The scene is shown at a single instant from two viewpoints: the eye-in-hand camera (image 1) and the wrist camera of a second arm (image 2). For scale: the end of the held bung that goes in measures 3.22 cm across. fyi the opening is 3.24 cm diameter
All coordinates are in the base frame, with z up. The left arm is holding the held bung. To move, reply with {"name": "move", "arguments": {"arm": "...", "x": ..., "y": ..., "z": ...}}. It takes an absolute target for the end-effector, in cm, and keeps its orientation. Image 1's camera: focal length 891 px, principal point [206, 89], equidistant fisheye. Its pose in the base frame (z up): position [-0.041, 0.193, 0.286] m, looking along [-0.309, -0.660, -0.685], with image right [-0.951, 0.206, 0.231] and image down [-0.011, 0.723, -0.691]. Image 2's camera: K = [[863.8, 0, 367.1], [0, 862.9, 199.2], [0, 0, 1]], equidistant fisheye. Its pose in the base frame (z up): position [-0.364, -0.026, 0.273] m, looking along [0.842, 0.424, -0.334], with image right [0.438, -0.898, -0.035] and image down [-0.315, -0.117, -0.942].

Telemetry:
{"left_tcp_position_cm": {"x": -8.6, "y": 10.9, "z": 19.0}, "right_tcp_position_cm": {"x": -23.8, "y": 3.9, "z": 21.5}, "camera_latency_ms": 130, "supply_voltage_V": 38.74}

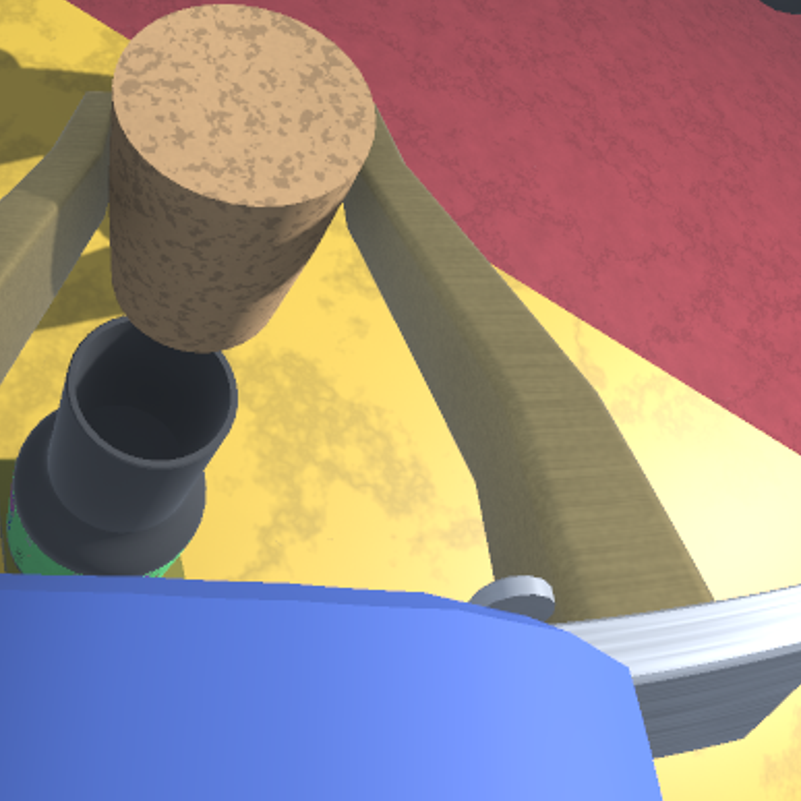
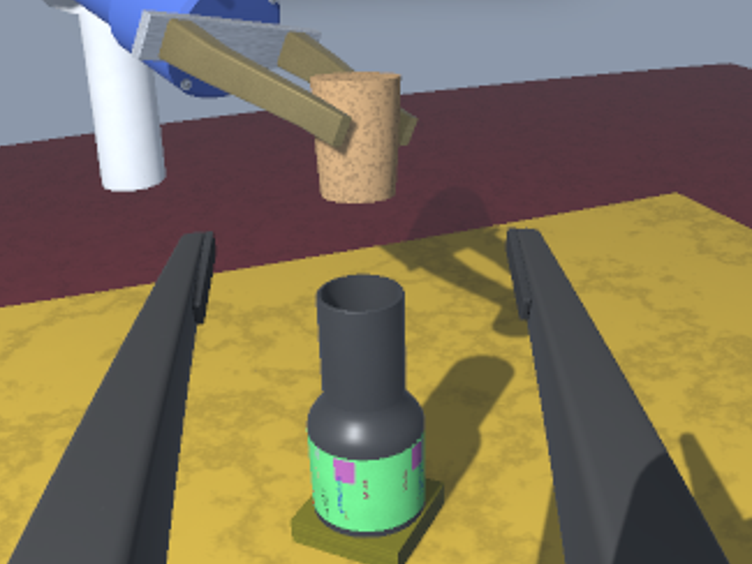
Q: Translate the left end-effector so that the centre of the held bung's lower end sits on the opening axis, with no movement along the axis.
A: {"name": "move", "arguments": {"arm": "left", "x": -8.6, "y": 11.0, "z": 19.0}}
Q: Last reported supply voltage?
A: 38.74 V
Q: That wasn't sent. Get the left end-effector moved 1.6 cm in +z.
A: {"name": "move", "arguments": {"arm": "left", "x": -8.6, "y": 10.9, "z": 20.6}}
